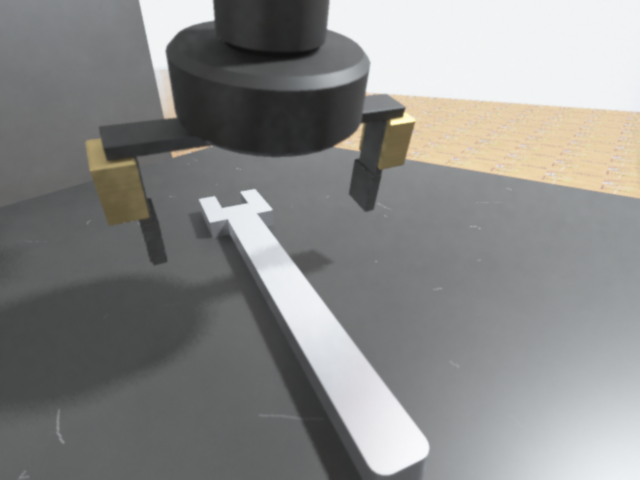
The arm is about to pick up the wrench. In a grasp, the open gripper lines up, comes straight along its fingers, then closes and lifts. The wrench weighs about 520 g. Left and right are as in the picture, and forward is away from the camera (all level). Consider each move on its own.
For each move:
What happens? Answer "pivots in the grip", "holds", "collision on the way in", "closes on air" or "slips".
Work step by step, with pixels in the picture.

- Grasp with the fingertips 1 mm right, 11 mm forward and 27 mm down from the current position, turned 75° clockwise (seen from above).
Open fingertips: (230, 227) and (343, 295)
Their height above the table: 8 mm
Way in: a finger hits the wrench at (222, 220).
Answer: collision on the way in

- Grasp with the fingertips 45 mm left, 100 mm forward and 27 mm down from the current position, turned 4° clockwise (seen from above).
Open fingertips: (158, 214) and (294, 189)
Their height above the table: 7 mm
Way in: clear.
The fingers overlap it by 7 mm from their tips.
Width at the pads: 43 mm
Once gripped, the pads press on it head-on.
Weight: about 520 g
Center of mass: (270, 266)
That's more twist than the pads can resist.
Answer: pivots in the grip

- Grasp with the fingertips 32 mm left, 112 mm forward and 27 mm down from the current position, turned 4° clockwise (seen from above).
Open fingertips: (180, 207) and (310, 184)
Their height above the table: 7 mm
Way in: clear.
The fingers overlap it by 7 mm from their tips.
Width at the pads: 44 mm
Once gripped, the pads press on it head-on.
Weight: about 520 g
Center of mass: (270, 266)
That's more twist than the pads can resist.
Answer: pivots in the grip

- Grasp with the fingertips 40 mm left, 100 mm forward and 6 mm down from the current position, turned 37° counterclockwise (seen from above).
Open fingertips: (182, 200) and (269, 155)
Their height above the table: 29 mm
Way in: clear.
Between the pads: nothing. They close 15 mm short of it.
Answer: closes on air

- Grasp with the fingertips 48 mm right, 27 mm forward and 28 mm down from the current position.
Open fingertips: (274, 266) and (422, 224)
Their height above the table: 6 mm
Way in: a finger hits the wrench at (279, 268).
Answer: collision on the way in
